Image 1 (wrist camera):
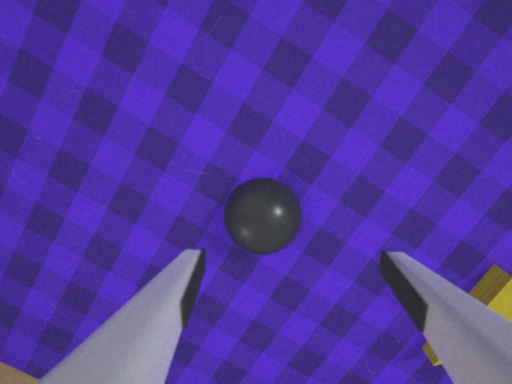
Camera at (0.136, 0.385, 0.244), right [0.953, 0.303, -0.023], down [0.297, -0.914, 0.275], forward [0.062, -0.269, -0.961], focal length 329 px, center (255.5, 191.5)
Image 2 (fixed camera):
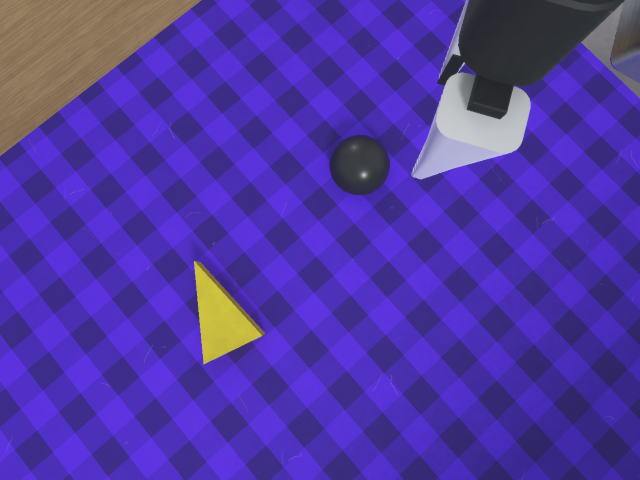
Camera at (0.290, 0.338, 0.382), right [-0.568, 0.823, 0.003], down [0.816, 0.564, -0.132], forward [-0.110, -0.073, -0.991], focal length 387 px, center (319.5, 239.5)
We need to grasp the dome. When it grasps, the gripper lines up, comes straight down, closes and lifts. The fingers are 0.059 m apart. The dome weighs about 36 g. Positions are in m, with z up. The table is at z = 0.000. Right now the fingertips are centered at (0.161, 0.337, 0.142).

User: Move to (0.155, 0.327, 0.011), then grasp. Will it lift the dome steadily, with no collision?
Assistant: No

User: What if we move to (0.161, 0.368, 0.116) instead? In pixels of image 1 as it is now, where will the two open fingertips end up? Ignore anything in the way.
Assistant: (237, 158) and (389, 159)

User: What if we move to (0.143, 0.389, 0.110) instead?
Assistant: (209, 92) and (361, 92)
